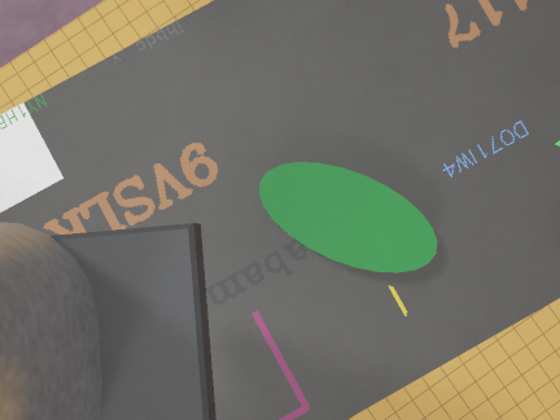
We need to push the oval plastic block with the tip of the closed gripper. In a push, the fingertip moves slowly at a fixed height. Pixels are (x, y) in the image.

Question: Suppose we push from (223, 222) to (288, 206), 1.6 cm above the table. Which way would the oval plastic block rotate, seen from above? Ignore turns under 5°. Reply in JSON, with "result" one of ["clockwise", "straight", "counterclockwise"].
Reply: {"result": "clockwise"}
